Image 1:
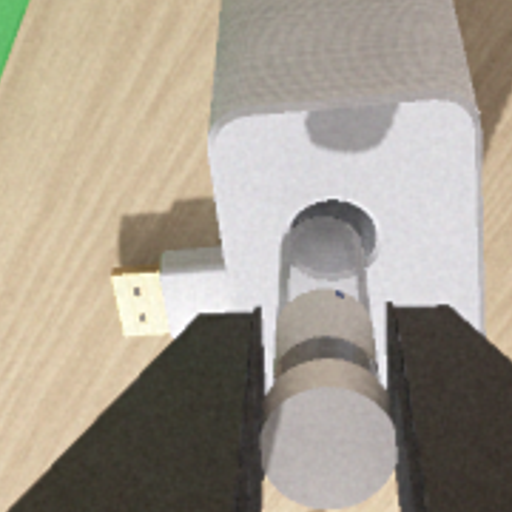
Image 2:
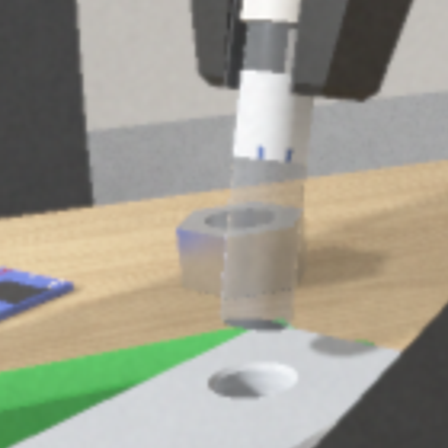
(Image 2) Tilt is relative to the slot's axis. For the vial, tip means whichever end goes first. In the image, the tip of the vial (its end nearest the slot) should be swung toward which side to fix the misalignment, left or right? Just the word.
right

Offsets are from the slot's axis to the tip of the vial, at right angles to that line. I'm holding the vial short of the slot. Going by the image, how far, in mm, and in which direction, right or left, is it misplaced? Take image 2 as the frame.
1.3 mm, right

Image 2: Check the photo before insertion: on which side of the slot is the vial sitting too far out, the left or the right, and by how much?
The right, 1.3 mm

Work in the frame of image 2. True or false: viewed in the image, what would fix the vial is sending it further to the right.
False

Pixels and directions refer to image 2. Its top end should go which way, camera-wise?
Toward the camera.

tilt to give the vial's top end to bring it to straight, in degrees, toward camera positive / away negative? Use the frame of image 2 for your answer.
+10°

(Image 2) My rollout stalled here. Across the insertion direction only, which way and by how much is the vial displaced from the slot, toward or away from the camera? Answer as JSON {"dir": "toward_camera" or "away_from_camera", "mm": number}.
{"dir": "away_from_camera", "mm": 3.4}
